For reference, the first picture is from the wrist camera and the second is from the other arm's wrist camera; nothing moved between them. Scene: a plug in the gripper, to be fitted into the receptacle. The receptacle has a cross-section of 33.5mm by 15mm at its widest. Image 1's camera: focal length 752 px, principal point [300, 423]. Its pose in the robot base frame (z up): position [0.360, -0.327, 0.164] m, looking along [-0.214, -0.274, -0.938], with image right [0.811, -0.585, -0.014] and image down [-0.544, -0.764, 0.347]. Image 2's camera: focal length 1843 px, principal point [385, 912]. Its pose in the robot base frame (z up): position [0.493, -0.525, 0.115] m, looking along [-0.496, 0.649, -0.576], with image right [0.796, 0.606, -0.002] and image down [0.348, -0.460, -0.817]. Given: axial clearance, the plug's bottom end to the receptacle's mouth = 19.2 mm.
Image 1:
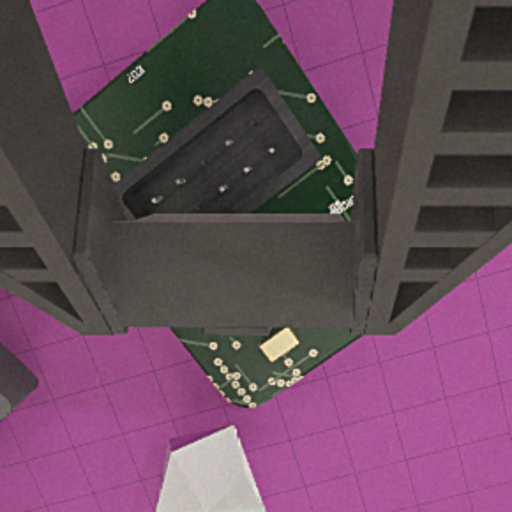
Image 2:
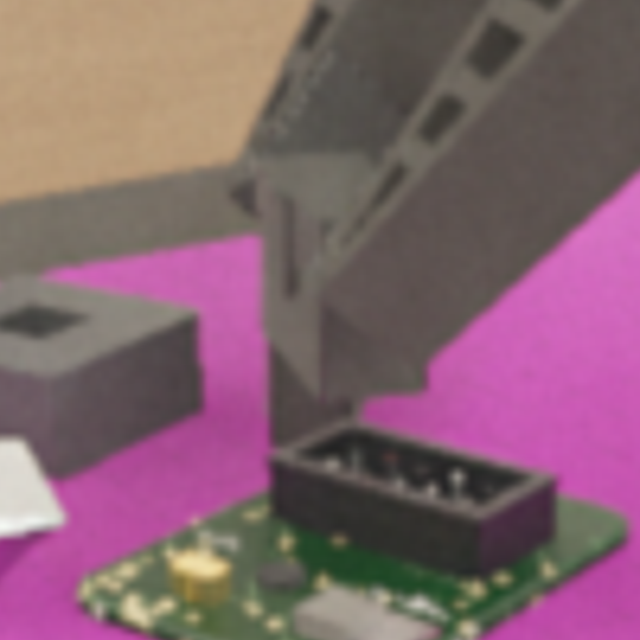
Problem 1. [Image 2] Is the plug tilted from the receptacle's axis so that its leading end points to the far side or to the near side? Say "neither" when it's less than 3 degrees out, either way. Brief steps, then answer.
If it were straight, the plug would be seen about 71° from end-on
It's seen about 72° from end-on
Its back end leans 72 - 71 = 1° to the far side, so its leading end points to the near side
Final answer: neither
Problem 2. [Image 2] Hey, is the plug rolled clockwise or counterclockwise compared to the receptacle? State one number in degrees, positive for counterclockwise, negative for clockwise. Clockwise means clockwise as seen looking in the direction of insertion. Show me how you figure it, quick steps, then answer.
Across its leading end, its midline runs from [288, 364] to [393, 355]
Matched to the receptacle, that would run from [306, 373] to [374, 346]
So it's rolled about 36° clockwise
Final answer: -36
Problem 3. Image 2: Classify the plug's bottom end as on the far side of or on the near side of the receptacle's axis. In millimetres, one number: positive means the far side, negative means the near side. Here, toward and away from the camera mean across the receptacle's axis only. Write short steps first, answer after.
Leading end at [341, 359], receptacle at [411, 465]
Gap along the axis ≈ 19.2 mm
Pushed straight in, it lands at [343, 496]
Its miss has a component of 31.0 px to the near side
Scale that way ≈ 2.72 px/mm
Offset = 31.0 / 2.72 = 11.4 mm
Final answer: -11.4
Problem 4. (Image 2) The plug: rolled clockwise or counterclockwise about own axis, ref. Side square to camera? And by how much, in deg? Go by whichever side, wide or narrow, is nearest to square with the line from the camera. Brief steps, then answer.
Across its leading end, its midline runs from [288, 364] to [393, 355]
Square to the camera, that would run from [286, 359] to [395, 360]
So it's rolled about 16° counterclockwise
Final answer: 16 degrees counterclockwise
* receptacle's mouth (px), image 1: [211, 176]
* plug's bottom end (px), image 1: [247, 257]
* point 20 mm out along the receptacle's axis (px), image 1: [196, 180]
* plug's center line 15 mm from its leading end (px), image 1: [238, 269]
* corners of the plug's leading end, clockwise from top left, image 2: [258, 327], [358, 319], [431, 394], [321, 404]
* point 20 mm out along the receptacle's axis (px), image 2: [411, 326]
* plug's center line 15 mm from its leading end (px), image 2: [340, 243]
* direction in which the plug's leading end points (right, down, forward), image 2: [-0.01, 0.83, 0.56]
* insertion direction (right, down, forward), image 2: [0.00, 0.82, 0.58]
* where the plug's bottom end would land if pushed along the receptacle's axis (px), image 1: [255, 243]
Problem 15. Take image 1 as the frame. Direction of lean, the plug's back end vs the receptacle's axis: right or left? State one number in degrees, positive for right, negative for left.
-1
